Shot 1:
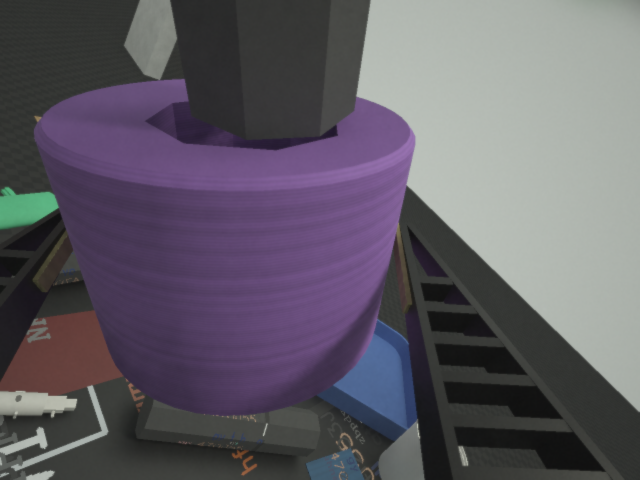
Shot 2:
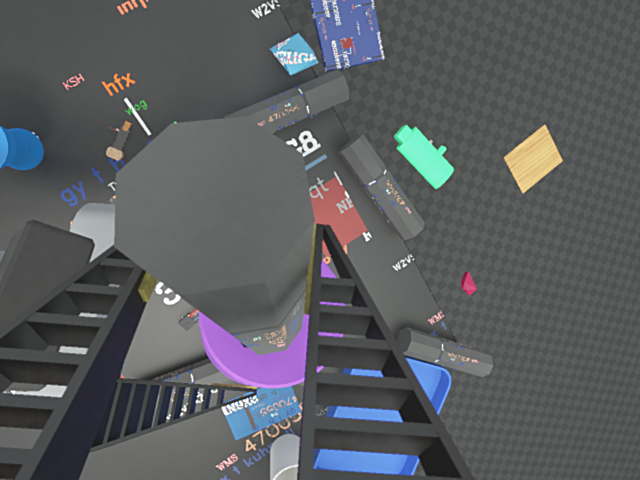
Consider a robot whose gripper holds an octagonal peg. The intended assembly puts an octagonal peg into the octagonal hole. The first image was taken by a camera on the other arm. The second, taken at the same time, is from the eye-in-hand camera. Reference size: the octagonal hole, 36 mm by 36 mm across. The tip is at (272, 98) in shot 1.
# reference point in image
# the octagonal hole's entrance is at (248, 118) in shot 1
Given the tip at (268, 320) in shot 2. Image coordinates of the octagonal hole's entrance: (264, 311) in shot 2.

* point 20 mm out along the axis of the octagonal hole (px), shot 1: (245, 1)
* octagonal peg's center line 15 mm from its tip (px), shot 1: (270, 14)
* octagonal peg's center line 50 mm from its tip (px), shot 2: (258, 298)
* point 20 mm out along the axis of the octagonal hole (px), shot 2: (270, 304)
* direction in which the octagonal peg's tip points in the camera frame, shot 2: [-0.06, 0.36, 0.93]
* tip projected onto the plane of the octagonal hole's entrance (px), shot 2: (267, 321)
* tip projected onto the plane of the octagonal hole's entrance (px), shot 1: (272, 117)
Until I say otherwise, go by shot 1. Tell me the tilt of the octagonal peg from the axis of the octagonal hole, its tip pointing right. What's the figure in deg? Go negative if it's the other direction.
1.6
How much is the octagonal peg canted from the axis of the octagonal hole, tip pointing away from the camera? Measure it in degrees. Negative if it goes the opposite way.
12.5
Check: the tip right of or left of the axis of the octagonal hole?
right
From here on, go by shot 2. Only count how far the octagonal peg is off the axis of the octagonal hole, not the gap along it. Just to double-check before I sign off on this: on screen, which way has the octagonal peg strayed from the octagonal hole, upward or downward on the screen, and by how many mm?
Downward, 4.6 mm
